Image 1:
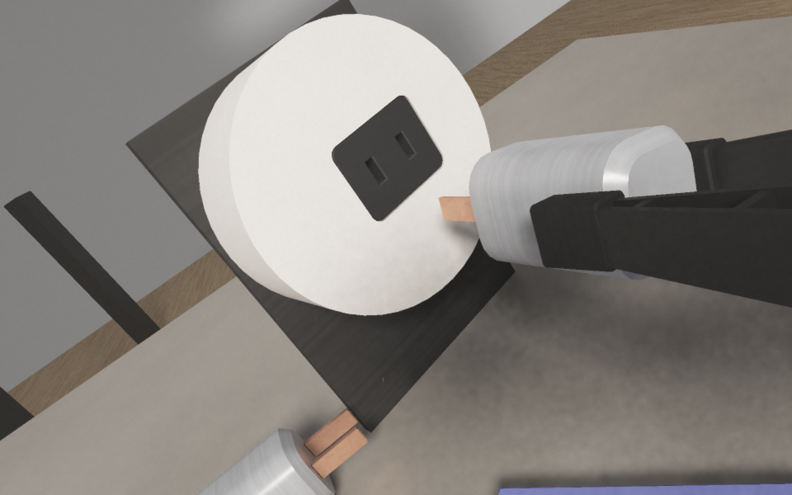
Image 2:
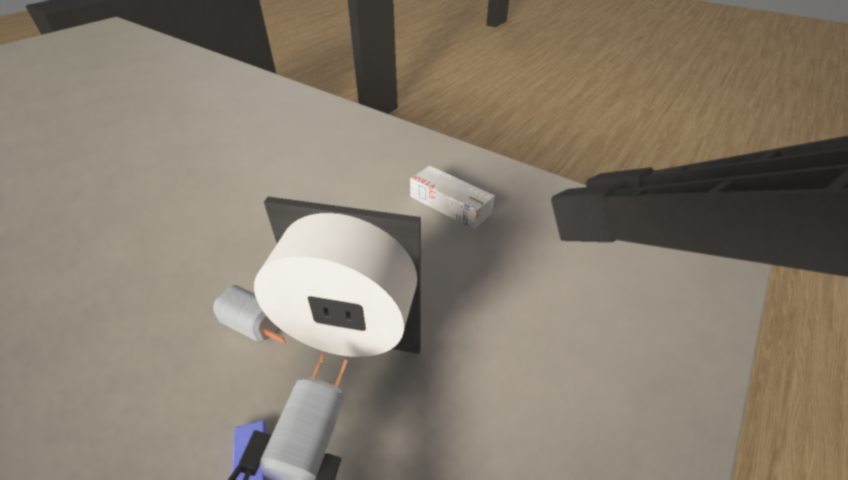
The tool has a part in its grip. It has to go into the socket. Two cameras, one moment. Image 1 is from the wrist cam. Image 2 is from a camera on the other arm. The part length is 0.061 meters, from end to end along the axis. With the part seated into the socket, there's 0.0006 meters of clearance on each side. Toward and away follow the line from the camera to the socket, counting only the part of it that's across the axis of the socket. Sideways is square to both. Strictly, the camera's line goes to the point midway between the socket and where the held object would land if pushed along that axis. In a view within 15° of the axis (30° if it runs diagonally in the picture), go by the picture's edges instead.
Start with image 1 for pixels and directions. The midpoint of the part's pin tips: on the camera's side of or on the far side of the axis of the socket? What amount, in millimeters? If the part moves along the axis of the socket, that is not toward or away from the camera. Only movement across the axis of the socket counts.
far side, 10 mm
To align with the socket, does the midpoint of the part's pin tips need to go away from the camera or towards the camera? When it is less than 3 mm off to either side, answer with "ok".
towards
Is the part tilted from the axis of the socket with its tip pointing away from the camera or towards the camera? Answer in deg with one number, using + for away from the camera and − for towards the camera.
0
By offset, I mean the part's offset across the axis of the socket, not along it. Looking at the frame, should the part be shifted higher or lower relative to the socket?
Higher
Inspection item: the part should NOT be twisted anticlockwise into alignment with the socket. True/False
False
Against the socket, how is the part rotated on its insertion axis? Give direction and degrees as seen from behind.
Clockwise 19°
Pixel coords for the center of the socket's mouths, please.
(391, 157)
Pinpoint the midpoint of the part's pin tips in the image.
(460, 200)
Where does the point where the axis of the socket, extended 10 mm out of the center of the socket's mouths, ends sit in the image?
(410, 153)
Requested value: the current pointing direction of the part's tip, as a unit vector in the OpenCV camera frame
[-0.53, -0.08, 0.85]
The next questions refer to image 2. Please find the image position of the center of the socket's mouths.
(337, 314)
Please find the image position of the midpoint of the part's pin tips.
(334, 358)
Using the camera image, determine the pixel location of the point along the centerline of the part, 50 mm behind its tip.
(295, 452)
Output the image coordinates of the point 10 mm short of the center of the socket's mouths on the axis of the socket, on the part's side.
(330, 329)
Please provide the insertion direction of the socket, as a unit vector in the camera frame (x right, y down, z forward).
[0.20, -0.67, 0.72]
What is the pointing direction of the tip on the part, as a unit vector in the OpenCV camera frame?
[0.22, -0.70, 0.68]
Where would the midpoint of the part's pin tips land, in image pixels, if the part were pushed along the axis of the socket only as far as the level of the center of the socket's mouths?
(344, 333)
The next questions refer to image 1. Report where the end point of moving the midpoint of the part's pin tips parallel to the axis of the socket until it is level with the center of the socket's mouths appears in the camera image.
(426, 203)
